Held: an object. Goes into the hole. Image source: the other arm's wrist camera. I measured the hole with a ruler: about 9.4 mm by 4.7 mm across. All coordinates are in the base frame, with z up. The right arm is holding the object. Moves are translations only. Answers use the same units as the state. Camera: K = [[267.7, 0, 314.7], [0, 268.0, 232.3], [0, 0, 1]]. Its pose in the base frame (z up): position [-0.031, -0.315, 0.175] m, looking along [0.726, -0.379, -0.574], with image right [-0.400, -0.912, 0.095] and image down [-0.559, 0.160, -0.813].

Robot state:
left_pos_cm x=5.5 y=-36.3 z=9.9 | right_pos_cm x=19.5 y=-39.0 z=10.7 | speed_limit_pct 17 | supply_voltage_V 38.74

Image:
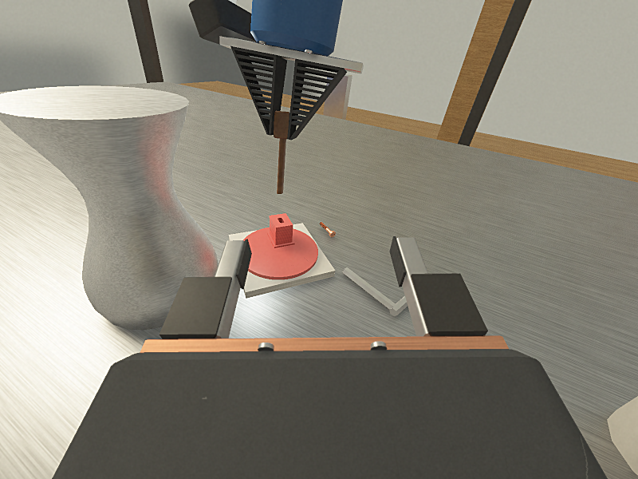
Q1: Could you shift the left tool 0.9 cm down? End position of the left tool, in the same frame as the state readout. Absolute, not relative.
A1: x=5.5 y=-36.3 z=9.0
